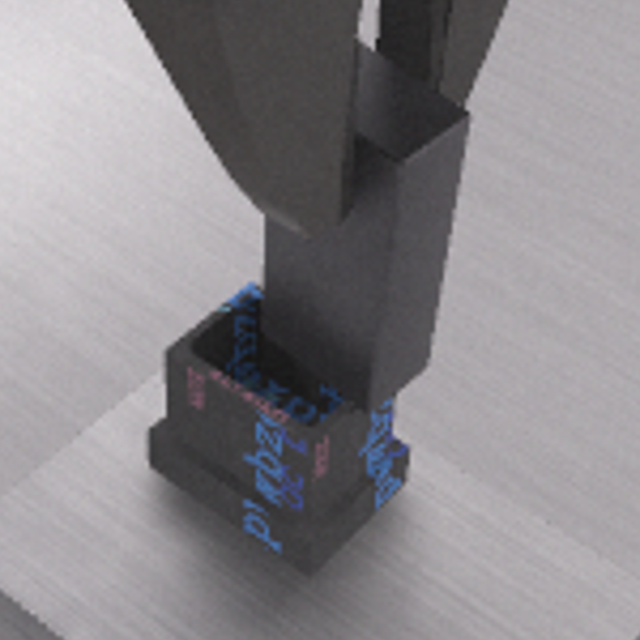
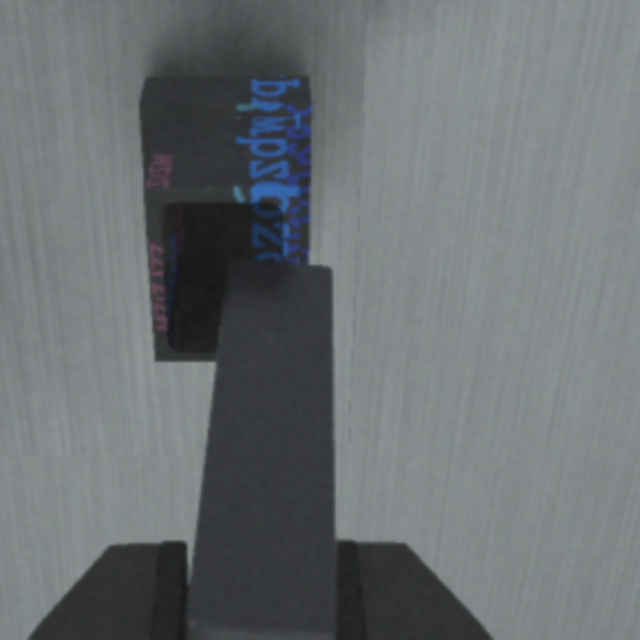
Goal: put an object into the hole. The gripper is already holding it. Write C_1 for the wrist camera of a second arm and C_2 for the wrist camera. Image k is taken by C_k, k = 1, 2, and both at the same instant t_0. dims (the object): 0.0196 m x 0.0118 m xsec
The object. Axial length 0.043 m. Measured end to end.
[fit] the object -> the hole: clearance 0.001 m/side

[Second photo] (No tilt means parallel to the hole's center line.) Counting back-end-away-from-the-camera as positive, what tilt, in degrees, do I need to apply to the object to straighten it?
-4 degrees

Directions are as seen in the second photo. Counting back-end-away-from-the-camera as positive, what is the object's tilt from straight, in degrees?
4 degrees

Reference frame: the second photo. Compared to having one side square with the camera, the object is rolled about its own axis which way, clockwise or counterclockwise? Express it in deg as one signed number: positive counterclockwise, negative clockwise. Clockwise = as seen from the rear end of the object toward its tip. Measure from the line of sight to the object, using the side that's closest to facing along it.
-2

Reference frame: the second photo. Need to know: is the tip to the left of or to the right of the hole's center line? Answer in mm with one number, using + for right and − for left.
6.0

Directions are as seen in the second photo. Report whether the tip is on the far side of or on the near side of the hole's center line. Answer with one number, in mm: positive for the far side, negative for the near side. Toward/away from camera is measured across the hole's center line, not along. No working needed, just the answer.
5.4

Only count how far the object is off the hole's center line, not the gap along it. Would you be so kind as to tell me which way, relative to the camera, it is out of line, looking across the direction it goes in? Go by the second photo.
Away from the camera

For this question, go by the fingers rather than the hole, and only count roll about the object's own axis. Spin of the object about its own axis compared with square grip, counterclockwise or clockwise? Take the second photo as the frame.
clockwise

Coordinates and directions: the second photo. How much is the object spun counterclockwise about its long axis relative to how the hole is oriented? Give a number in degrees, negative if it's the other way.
-4

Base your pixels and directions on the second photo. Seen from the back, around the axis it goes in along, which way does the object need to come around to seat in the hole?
Counterclockwise
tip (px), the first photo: [344, 348]
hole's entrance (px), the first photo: [281, 358]
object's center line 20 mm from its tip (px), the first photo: [355, 242]
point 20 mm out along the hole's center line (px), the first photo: [284, 243]
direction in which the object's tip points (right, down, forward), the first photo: [-0.07, 0.66, 0.75]
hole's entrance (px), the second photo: [223, 280]
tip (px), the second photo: [274, 324]
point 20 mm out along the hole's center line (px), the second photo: [216, 407]
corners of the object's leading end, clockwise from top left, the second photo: [228, 255], [333, 264], [317, 388], [220, 380]
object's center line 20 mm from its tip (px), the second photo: [266, 465]
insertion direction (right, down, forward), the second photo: [0.02, -0.45, 0.89]
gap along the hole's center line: 1.0 mm
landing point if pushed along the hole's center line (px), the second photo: [274, 319]
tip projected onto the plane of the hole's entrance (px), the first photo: [343, 353]
